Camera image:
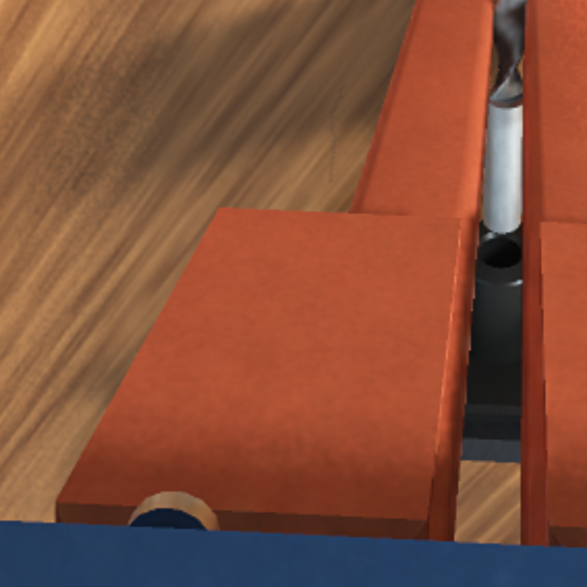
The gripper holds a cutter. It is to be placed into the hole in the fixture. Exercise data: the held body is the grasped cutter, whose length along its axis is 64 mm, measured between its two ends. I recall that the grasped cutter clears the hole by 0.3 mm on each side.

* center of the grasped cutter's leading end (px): x=501, y=222
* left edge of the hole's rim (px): x=479, y=248
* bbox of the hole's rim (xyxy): [479, 234, 521, 265]
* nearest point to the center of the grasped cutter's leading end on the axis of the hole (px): x=501, y=229
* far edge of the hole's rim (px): x=501, y=234
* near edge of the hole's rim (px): x=499, y=265
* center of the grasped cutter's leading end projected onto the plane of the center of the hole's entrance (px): x=500, y=241
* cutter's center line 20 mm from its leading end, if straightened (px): x=505, y=133
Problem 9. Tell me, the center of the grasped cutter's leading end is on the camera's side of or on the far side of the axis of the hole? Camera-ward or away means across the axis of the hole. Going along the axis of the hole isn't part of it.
far side
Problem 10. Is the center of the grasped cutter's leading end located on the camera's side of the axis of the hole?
no
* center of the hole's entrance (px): x=500, y=249
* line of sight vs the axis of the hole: 45°
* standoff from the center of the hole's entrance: 4.6 mm
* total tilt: 0°
